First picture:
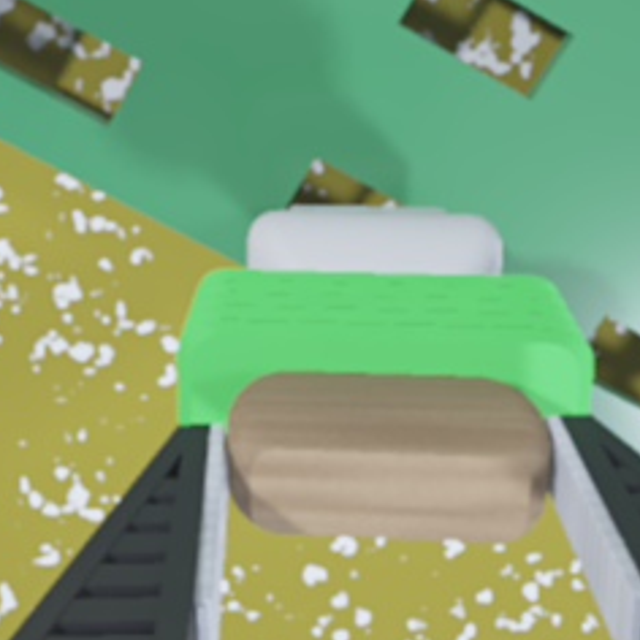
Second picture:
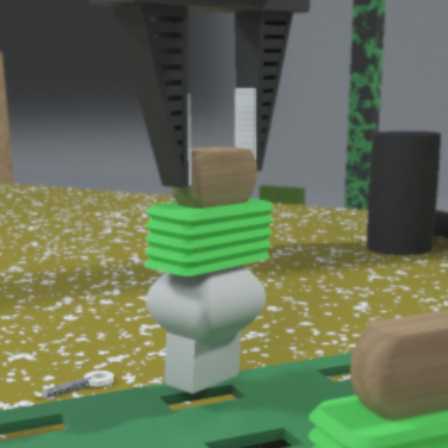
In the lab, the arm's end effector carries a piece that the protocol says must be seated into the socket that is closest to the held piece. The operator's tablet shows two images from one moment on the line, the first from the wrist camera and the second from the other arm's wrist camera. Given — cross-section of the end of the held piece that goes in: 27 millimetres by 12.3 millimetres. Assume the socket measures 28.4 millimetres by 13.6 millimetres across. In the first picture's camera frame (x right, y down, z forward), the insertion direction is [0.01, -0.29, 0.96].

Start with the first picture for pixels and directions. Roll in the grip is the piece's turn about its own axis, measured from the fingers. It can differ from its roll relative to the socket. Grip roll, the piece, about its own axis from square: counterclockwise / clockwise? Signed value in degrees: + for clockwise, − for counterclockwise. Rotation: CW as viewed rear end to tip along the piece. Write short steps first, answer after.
Across its tip, its midline runs from (295,236) to (438,239)
Square in the fingers, that would run from (295,238) to (438,237)
So it's rolled about 2° clockwise
Final answer: 2
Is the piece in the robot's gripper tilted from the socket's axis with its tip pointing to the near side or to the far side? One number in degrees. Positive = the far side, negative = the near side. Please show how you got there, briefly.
Tip at (366,237)
50 mm back along its center line: (377,363)
If it were straight, that would be at (401,379)
The difference has a component of 21.0 px to the near side
At about 6.78 px/mm, that's 21.0 / 6.78 = 3.1 mm
Its rear end leans asin(3.1 / 50) = 4° that way, so its tip points to the far side
Final answer: 4
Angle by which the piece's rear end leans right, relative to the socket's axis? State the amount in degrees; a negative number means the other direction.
-3
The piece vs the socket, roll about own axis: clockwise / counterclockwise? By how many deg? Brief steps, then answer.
Across its tip, its midline runs from (295,236) to (438,239)
Matched to the socket, that would run from (304,202) to (427,272)
So it's rolled about 30° counterclockwise
Final answer: counterclockwise, 30 degrees
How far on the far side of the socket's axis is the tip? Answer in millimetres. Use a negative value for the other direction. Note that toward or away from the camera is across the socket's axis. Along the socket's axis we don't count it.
0.3
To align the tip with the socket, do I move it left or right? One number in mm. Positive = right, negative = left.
0.1
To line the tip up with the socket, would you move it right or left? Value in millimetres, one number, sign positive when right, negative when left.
0.1
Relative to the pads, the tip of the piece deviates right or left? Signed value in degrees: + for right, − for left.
4
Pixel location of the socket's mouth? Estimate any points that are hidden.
(363,223)
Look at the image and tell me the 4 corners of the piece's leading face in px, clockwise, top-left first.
(295,205), (439,208), (437,270), (294,266)
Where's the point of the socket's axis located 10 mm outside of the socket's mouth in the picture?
(368,243)
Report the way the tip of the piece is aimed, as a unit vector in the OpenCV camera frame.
[0.07, -0.24, 0.97]
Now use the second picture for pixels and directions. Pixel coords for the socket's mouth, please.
(203,396)
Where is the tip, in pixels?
(202,380)
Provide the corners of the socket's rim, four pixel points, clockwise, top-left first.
(159,396), (231,384), (247,397), (172,410)
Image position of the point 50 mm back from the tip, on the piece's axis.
(211,240)
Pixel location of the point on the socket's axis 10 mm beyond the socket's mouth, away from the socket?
(202,370)
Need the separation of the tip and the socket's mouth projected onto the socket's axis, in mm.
6.3 mm
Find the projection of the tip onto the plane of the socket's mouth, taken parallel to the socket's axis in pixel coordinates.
(202,396)
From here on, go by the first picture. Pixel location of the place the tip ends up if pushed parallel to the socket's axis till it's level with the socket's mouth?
(363,225)
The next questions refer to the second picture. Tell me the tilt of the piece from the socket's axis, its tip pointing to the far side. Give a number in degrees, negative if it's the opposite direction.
-1
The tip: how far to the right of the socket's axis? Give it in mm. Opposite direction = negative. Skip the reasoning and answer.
-0.2
